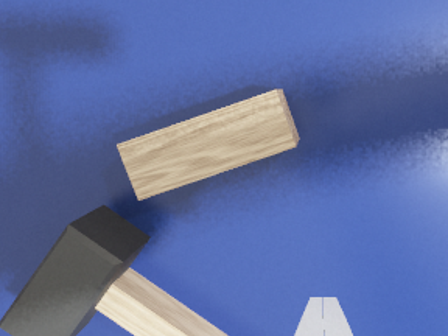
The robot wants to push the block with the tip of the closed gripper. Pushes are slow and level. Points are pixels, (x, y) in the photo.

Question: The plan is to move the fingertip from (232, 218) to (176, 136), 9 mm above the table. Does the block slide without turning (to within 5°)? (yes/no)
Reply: no
